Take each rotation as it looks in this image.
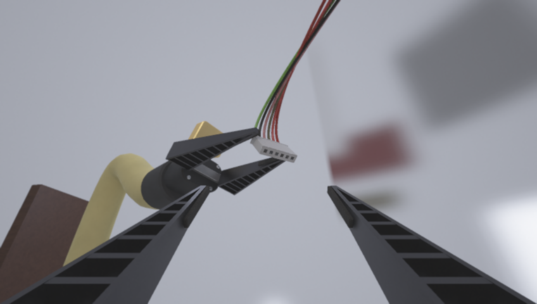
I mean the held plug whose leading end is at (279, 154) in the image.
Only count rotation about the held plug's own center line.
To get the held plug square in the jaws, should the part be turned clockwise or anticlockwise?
clockwise
